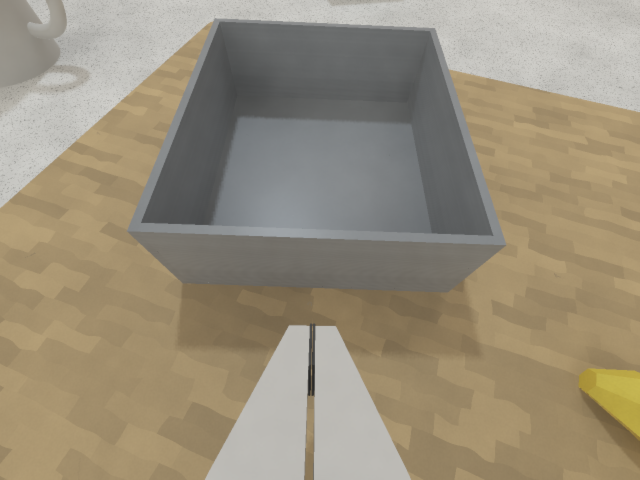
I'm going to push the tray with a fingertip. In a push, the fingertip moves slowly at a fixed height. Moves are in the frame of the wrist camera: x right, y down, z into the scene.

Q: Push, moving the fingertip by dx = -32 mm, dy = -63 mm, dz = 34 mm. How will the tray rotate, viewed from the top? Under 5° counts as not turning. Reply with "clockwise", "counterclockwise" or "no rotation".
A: clockwise

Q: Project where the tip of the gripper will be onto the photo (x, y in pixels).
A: (243, 173)

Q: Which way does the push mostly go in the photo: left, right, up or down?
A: up

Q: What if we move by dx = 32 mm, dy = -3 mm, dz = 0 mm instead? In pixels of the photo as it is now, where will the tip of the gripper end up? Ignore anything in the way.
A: (408, 328)

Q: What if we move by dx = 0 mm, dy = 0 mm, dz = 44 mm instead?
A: (314, 307)
